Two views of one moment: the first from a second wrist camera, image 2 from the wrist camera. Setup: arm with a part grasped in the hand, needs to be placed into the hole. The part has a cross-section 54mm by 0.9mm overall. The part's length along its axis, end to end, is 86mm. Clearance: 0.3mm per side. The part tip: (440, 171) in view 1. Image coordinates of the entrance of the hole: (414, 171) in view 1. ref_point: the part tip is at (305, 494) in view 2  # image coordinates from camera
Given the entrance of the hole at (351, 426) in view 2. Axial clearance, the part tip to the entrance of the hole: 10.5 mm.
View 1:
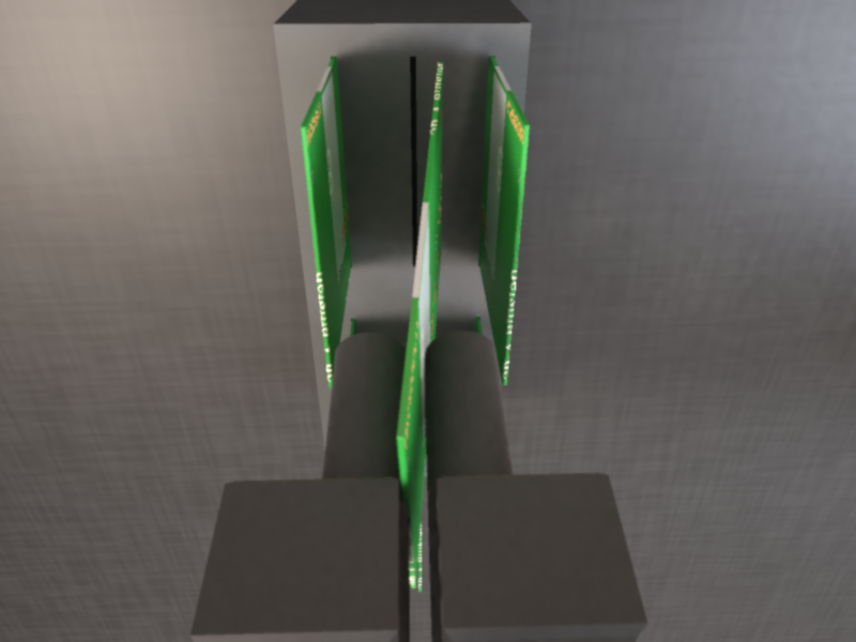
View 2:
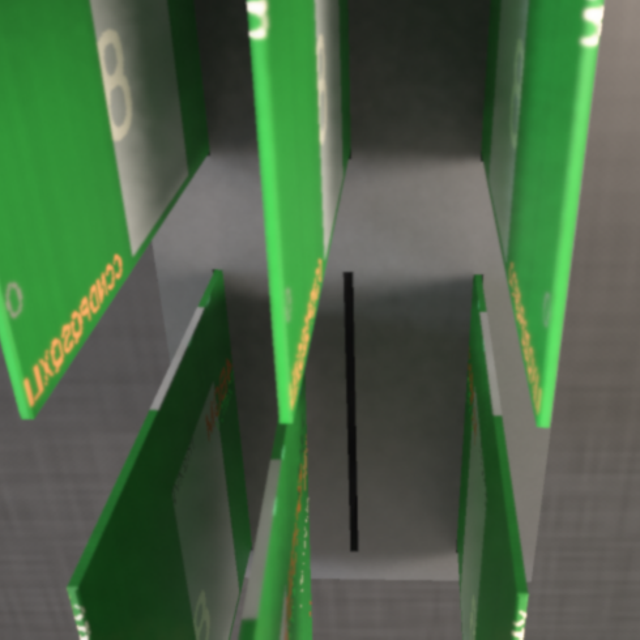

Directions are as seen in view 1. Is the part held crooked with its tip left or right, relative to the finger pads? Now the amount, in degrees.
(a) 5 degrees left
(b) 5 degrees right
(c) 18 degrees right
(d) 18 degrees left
b
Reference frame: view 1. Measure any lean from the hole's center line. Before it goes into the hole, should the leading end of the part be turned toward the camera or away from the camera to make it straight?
away
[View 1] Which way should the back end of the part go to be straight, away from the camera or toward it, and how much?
Toward the camera, 16 degrees.
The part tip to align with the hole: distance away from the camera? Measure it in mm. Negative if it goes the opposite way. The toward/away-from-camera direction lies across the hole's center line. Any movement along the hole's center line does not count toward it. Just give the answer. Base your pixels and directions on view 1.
3.4
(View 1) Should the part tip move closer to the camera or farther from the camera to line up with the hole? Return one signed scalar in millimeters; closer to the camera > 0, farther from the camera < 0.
-3.4
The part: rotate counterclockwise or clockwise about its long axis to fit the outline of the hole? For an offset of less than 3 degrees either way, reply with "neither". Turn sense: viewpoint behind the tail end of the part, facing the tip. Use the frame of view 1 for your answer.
neither
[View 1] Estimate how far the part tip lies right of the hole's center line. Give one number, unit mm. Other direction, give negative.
6.2
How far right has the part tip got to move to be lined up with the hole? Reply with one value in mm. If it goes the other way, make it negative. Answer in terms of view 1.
-6.2
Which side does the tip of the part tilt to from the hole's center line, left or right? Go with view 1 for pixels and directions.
Right
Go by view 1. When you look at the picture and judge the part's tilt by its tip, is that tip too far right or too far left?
The tip is too far right.
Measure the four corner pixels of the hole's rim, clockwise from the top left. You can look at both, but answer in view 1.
(409, 60), (416, 60), (417, 264), (412, 264)
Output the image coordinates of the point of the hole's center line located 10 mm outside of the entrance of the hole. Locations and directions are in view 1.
(414, 186)
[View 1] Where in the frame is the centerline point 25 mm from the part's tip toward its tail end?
(433, 245)
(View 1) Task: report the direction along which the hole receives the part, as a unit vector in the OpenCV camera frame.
[-0.03, -0.56, 0.83]
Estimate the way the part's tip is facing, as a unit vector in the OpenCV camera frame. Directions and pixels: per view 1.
[0.07, -0.77, 0.64]
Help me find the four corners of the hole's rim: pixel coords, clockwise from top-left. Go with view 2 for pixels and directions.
(343, 277), (353, 277), (358, 548), (350, 547)
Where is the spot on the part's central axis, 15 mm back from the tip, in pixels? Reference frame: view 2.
(300, 554)
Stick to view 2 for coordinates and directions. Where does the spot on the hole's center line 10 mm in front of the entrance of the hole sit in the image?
(346, 473)
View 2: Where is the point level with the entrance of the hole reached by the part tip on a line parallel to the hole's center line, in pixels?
(313, 444)
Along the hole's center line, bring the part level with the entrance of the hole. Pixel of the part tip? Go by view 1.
(438, 156)
